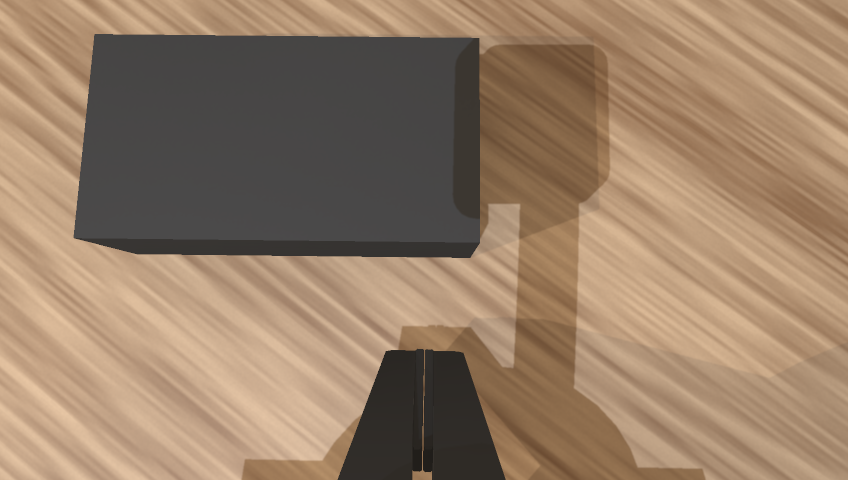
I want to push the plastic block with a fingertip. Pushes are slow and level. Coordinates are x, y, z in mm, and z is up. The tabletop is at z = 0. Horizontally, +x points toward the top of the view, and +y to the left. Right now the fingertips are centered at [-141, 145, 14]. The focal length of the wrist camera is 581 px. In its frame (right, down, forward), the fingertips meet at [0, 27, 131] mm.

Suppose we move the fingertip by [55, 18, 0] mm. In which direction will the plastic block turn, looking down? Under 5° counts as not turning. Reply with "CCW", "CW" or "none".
CCW

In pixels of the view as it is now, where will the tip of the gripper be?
[348, 128]

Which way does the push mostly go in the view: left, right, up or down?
up

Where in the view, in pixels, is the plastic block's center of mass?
[295, 153]

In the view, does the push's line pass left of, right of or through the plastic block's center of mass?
Right of it

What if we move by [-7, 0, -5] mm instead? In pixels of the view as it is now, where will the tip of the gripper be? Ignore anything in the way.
[424, 391]
